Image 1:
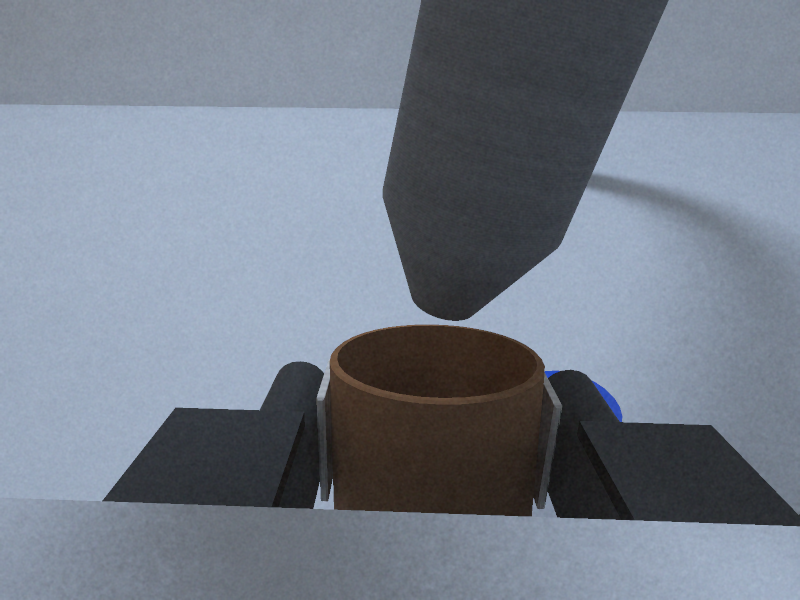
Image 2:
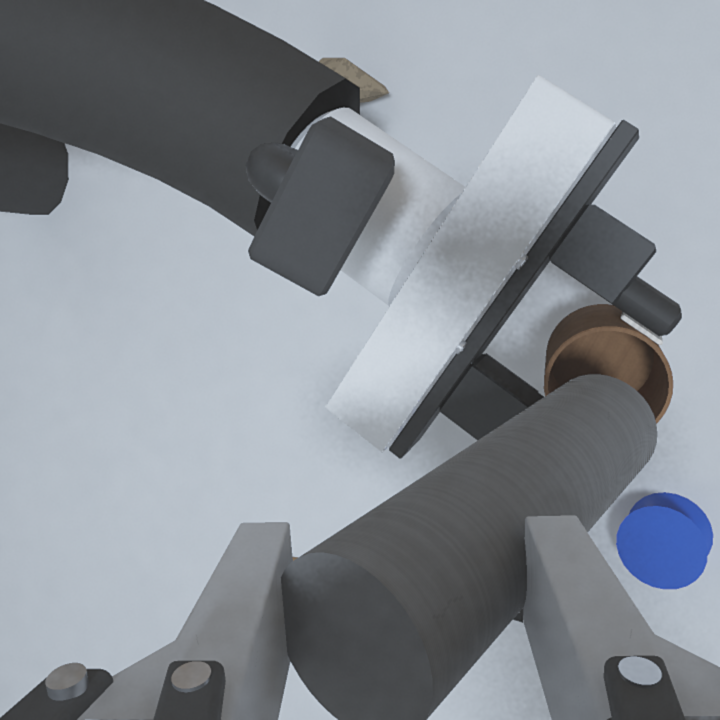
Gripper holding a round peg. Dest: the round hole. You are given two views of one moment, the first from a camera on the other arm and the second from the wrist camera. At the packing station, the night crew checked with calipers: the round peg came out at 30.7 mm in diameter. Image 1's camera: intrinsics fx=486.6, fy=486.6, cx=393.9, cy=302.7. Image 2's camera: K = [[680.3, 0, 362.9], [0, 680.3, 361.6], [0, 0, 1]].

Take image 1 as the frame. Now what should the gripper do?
Swing the round peg's back end 13° left and 18° farther from the camera, pivoting on its tip. Move the round peg 5 mm closer to the camera. Then push it straight in.
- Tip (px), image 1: [443, 300]
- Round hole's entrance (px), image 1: [435, 354]
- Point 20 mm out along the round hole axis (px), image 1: [438, 244]
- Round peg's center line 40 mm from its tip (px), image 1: [515, 72]
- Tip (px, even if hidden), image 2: [620, 409]
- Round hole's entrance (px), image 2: [607, 386]
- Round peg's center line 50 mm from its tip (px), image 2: [555, 466]
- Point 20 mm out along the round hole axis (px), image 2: [611, 407]
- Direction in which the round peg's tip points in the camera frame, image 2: [0.61, -0.23, 0.76]
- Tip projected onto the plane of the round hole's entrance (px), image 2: [618, 400]
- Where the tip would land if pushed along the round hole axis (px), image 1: [441, 345]
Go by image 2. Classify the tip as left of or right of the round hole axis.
Right
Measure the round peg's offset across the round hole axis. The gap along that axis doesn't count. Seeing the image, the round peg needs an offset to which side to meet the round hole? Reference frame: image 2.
The left
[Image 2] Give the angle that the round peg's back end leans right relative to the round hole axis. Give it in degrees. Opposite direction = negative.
-21
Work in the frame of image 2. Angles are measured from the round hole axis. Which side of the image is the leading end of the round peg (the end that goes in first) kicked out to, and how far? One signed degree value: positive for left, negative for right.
-21°
